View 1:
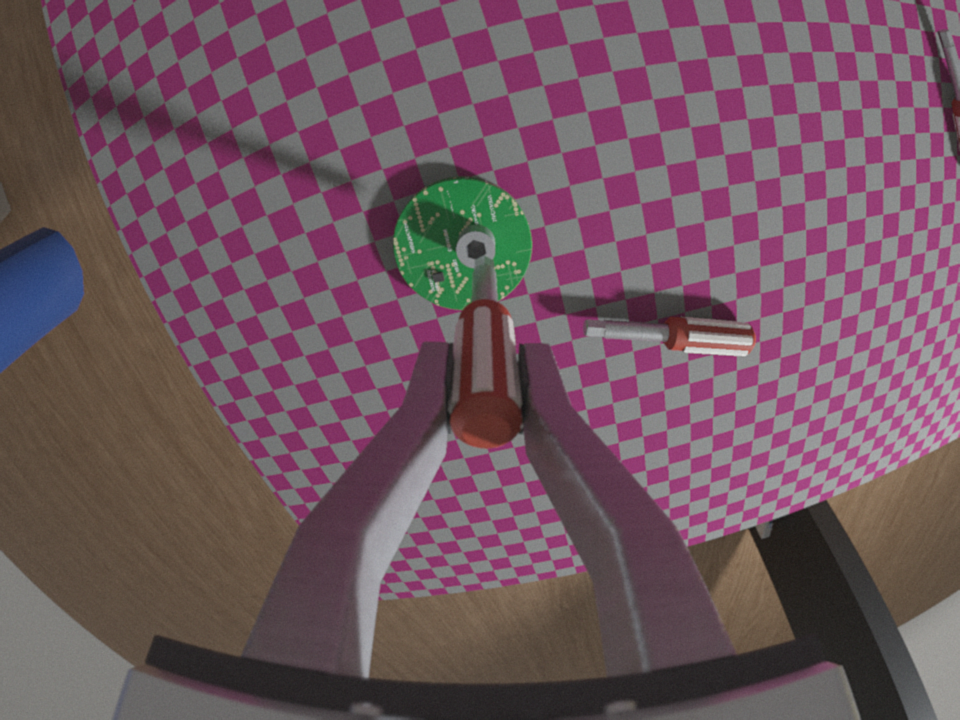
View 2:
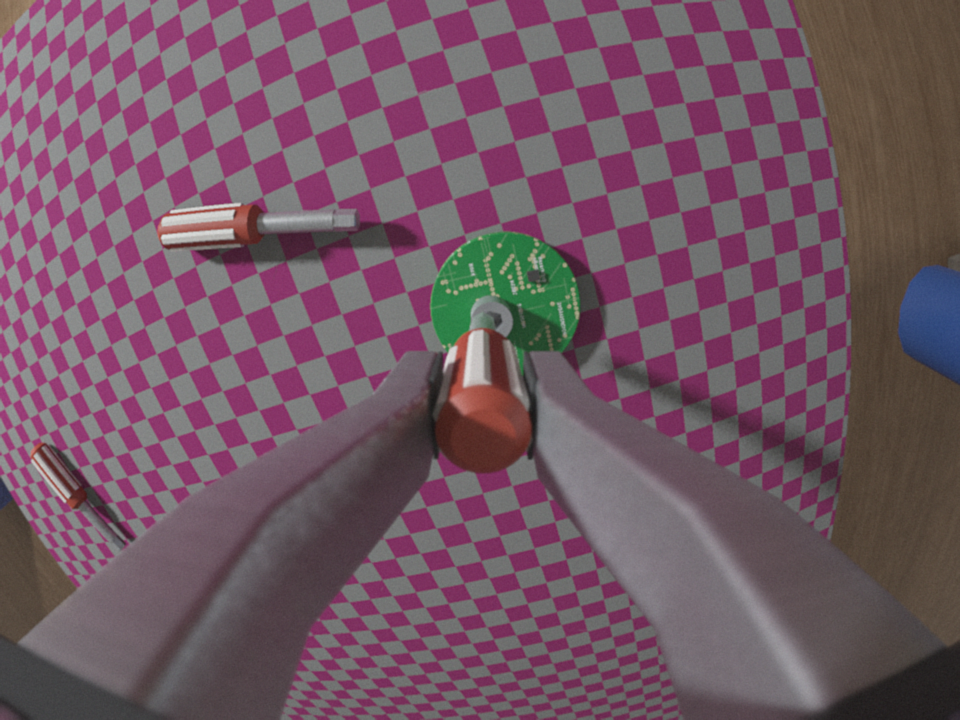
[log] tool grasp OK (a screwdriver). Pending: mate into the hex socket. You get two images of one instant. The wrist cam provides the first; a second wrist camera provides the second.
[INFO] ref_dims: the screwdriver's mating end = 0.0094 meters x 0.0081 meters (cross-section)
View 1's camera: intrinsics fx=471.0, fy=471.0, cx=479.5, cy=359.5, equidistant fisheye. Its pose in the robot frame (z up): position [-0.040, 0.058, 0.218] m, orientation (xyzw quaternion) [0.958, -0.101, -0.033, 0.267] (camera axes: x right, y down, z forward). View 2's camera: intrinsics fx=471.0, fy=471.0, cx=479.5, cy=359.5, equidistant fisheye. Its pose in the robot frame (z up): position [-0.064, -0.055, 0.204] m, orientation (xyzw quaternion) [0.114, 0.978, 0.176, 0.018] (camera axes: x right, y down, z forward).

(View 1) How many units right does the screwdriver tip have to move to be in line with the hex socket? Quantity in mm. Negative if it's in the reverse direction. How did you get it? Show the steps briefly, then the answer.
Tip at (484, 265), hex socket at (475, 250)
Gap along the axis ≈ 11.6 mm
Pushed straight in, it lands at (484, 256)
Its miss has a component of 8.5 px right
Scale that way ≈ 2.27 px/mm
Offset = 8.5 / 2.27 = 3.7 mm
Final answer: -3.7
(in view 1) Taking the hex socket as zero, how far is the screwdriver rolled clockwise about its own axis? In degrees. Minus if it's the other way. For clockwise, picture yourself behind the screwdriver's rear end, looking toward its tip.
13
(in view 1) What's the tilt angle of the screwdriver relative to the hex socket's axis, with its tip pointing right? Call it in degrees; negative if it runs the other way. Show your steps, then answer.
Tip at (484, 265)
50 mm back along its center line: (485, 326)
If it were straight, that would be at (483, 317)
The difference has a component of 1.7 px right
At about 3.08 px/mm, that's 1.7 / 3.08 = 0.6 mm
Its rear end leans asin(0.6 / 50) = 1° that way, so its tip points left
Final answer: -1
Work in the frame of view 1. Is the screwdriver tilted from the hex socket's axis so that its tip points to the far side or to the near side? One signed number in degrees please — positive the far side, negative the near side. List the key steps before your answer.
Tip at (484, 265)
50 mm back along its center line: (485, 326)
If it were straight, that would be at (483, 317)
The difference has a component of 9.4 px to the far side
At about 2.75 px/mm, that's 9.4 / 2.75 = 3.4 mm
Its rear end leans asin(3.4 / 50) = 4° that way, so its tip points to the near side
Final answer: -4
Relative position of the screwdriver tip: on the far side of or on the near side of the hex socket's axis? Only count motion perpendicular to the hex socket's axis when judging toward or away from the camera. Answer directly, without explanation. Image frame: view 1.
far side
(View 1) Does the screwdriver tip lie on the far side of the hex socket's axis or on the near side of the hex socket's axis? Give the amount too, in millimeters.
far side, 2.7 mm
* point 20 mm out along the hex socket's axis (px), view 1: (474, 265)
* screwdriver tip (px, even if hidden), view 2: (482, 323)
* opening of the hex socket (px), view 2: (491, 322)
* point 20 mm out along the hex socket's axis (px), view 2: (493, 337)
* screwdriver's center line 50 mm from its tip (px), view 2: (483, 360)
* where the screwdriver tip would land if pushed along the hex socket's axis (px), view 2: (482, 315)
